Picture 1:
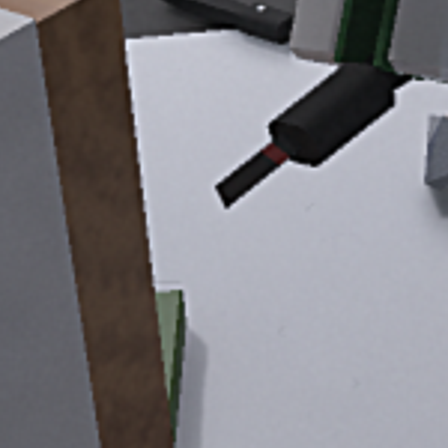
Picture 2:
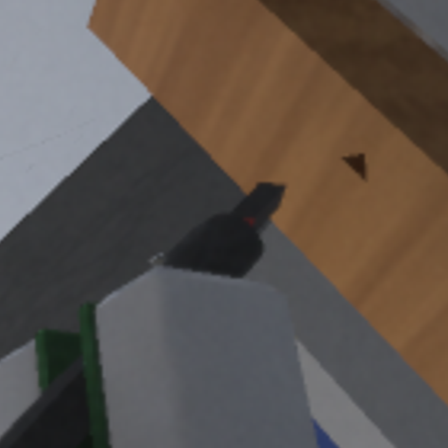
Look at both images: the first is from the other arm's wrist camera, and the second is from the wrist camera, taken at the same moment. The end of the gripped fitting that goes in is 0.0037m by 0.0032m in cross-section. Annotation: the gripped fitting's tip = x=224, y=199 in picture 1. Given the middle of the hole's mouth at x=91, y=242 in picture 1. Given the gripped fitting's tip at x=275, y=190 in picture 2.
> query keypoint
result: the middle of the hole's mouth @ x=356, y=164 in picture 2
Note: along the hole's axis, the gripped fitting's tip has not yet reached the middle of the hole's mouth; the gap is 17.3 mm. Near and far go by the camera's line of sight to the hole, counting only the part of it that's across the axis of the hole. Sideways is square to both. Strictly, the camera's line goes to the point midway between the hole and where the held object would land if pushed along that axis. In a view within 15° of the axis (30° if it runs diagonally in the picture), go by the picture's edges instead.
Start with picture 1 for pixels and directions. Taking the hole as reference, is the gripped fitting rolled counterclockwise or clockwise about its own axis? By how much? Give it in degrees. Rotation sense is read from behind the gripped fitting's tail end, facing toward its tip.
Can't tell exactly from this view: somewhere between 42 degrees clockwise and 8 degrees clockwise. A closer look or another angle would help.
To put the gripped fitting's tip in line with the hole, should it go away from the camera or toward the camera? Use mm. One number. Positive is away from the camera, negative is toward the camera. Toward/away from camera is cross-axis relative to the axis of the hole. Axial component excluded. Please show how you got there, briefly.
Picture 1: tip at x=224, y=199, hole at x=91, y=242
Picture 2: tip at x=275, y=190, hole at x=356, y=164
Let g be the gap along the axis, d the offset away from picture 1's camera, and s the offset downward in picture 1
s ≈ 5.1 mm
In picture 1 it looks 17.0 mm out along the axis: 0.82 g - 0.58 d + 0.01 s = 17.0
In picture 2 it looks 9.2 mm out along the axis: 0.78 g + 0.56 d - 0.29 s = 9.2
Solving: g = 17.2 mm, d = -4.9 mm
Answer: +4.9
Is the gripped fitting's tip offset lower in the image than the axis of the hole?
yes
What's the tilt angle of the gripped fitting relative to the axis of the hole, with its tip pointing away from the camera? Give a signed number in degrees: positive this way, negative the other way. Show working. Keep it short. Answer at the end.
Tip at x=224, y=199
20 mm back along its center line: x=334, y=112
If it were straight, that would be at x=317, y=132
The difference has a component of 30.2 px toward the camera
At about 5.24 px/mm, that's 30.2 / 5.24 = 5.8 mm
Its tail end leans asin(5.8 / 20) = 17° that way, so its tip points away from the camera
Answer: +17
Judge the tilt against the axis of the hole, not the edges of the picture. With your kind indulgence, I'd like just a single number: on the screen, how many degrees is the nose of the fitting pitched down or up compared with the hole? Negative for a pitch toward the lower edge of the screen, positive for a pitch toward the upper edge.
-3°
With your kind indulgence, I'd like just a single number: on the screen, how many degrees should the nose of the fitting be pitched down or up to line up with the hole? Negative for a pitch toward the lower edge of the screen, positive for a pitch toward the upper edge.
+3°
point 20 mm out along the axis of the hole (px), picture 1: x=194, y=171
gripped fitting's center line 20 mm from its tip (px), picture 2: x=190, y=280
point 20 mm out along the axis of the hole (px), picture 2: x=244, y=233
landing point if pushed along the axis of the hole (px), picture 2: x=375, y=130
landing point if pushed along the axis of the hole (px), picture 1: x=135, y=263
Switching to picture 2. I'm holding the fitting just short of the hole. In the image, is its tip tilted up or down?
Up
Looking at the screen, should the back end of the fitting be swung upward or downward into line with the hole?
upward
